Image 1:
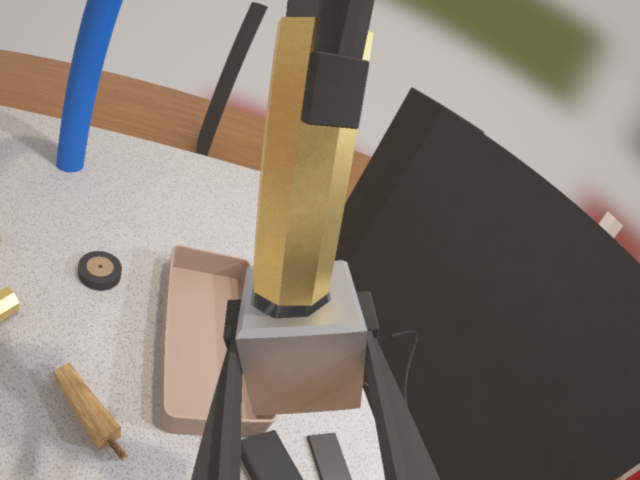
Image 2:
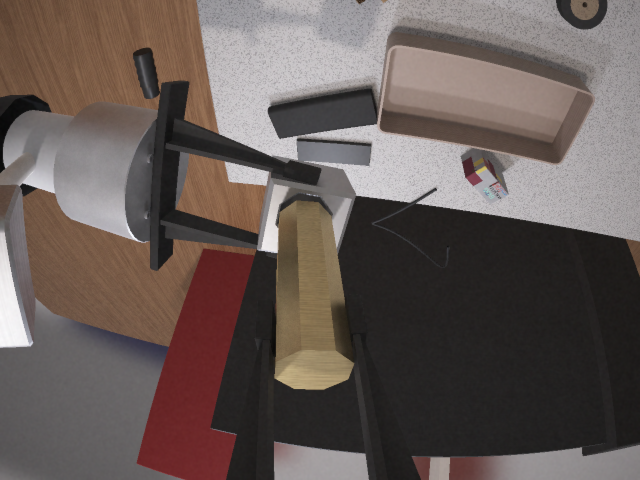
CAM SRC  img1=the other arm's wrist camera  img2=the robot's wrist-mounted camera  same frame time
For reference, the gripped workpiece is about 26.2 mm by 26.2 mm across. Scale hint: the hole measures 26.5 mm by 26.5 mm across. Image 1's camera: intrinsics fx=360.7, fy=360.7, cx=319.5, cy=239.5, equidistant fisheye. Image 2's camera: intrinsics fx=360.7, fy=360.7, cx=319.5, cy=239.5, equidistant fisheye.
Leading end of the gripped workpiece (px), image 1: [289, 283]
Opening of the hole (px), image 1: [290, 293]
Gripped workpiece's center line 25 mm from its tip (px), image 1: [297, 219]
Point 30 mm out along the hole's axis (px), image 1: [285, 216]
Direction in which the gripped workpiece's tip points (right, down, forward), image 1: [-0.14, 0.89, 0.42]
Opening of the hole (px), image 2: [303, 219]
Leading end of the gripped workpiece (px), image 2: [304, 222]
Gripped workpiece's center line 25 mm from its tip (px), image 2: [306, 254]
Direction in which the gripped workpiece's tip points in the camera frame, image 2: [-0.07, -0.62, 0.78]
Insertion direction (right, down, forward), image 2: [-0.10, -0.49, 0.87]
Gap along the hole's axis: 4.1 mm
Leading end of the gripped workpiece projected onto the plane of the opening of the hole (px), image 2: [304, 219]
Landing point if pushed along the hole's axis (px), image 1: [290, 293]
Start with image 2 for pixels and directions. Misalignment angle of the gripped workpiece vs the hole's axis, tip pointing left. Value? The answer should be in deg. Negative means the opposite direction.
-3
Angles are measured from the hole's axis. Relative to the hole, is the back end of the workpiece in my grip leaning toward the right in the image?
No
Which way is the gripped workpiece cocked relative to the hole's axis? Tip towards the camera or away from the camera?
Towards
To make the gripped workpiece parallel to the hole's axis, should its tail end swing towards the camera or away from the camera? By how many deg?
9° towards
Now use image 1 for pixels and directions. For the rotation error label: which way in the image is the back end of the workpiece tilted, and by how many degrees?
Right, 9°
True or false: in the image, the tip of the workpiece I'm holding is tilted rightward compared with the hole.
False
